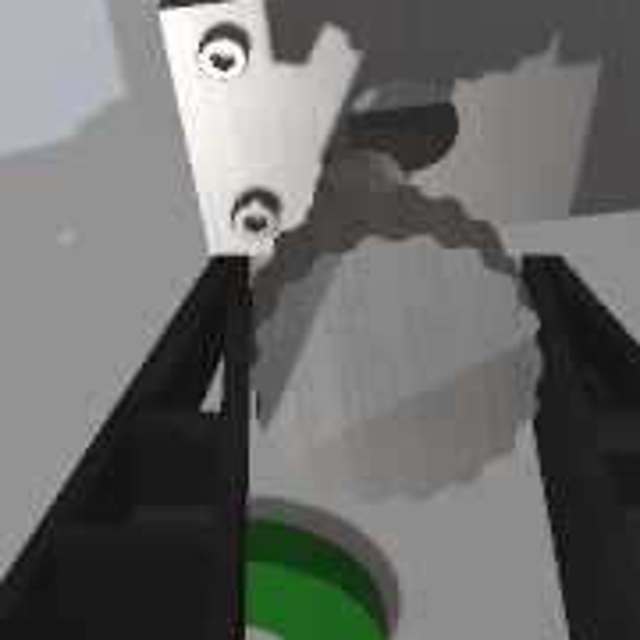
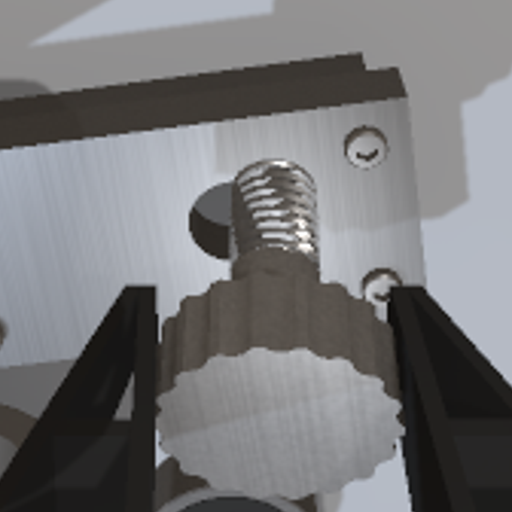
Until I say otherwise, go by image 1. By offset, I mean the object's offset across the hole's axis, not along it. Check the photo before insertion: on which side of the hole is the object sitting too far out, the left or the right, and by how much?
The left, 4.8 mm
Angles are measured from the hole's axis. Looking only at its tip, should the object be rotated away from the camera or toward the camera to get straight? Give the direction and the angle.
Toward the camera, 12°
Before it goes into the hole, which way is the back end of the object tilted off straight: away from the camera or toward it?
The back end is tilted 12° toward the camera.
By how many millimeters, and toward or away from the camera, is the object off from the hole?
5.9 mm away from the camera.
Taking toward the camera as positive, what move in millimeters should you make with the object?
5.9 mm
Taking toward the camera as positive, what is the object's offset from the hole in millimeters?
-5.9 mm
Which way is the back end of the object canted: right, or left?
It's canted right.
